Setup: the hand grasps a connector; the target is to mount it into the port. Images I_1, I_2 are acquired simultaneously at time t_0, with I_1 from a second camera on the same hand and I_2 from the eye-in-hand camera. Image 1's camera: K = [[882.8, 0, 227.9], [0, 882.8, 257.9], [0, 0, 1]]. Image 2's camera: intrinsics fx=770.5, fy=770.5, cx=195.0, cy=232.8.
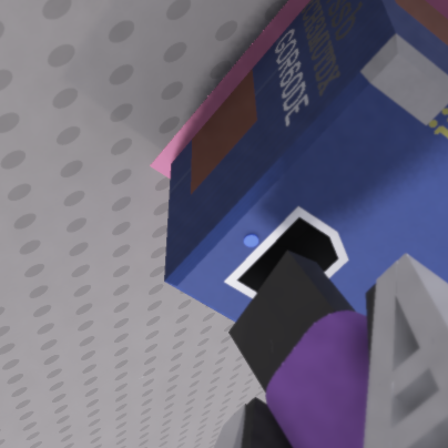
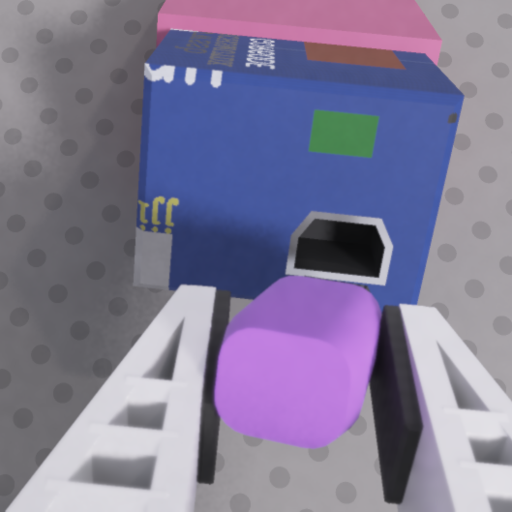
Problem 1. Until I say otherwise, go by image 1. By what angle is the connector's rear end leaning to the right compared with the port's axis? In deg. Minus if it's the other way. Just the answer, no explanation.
21
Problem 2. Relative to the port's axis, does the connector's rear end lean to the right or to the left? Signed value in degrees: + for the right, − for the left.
21
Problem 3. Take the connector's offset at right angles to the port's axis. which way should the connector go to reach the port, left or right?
right
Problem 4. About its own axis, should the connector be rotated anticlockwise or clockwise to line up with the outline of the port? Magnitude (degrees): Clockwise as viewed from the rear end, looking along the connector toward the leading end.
Clockwise, 2°
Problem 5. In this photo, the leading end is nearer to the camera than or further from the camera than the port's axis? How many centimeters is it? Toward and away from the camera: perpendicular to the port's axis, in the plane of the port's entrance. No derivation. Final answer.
Nearer, 0.42 cm
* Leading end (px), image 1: (280, 299)
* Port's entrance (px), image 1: (291, 264)
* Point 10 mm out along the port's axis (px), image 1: (297, 311)
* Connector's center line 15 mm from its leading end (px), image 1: (335, 376)
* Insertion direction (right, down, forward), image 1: [-0.02, -0.61, 0.79]
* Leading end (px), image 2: (332, 308)
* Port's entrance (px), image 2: (340, 247)
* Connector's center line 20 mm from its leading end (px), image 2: (311, 339)
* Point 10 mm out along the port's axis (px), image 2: (345, 276)
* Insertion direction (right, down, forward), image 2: [0.09, -0.40, 0.91]
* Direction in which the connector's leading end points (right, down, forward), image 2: [0.29, -0.10, 0.95]
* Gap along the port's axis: 1.22 cm
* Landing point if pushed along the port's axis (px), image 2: (326, 271)
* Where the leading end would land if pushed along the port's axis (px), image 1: (274, 242)
